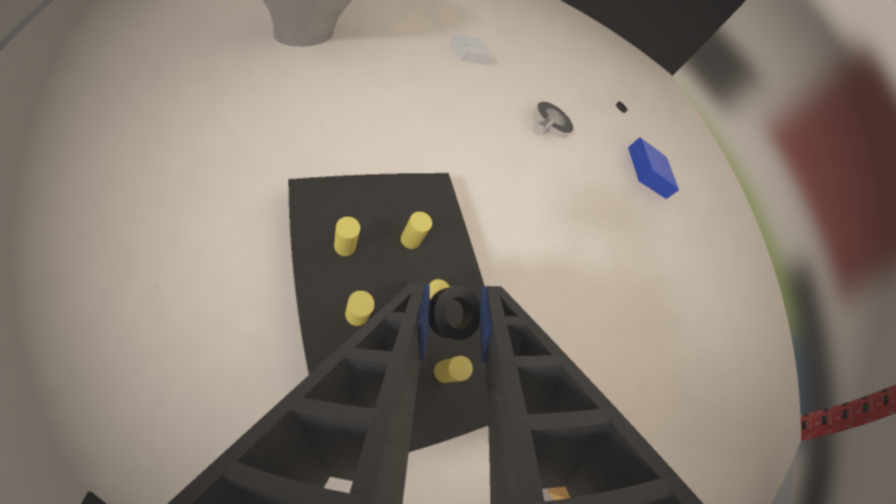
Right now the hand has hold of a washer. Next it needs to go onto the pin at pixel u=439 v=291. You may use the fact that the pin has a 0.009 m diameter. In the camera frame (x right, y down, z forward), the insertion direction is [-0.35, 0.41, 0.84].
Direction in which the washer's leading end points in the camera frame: [-0.46, 0.18, 0.87]
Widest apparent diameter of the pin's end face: 24 px
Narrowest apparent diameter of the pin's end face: 22 px
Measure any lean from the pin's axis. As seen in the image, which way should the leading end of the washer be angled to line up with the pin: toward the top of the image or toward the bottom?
bottom
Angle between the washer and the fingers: 47 deg
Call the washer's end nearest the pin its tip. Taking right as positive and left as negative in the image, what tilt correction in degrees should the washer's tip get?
7°
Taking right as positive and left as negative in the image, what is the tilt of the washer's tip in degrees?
-7°
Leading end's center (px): [450, 313]
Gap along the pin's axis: 12.0 mm
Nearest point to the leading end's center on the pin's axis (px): [451, 280]
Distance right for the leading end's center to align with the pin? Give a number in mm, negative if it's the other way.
+0.4
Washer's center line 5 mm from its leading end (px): [457, 313]
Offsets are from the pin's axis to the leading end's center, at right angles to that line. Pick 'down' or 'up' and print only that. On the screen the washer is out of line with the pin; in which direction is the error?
down
